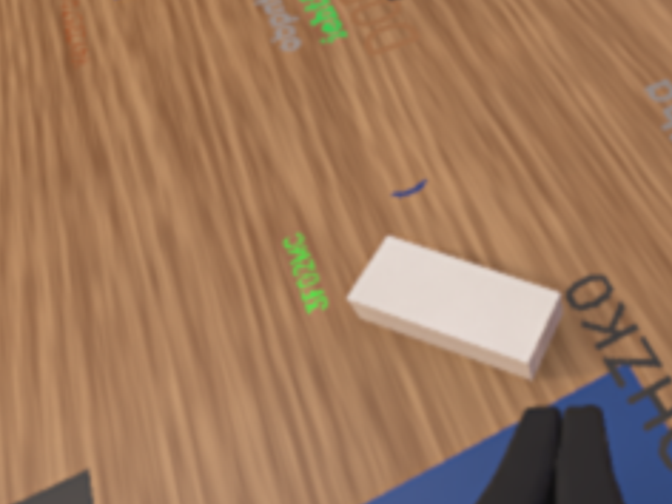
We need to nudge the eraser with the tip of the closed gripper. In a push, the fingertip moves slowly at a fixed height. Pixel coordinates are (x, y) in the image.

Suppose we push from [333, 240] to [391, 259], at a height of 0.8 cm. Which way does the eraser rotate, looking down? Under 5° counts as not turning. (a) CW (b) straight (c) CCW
b
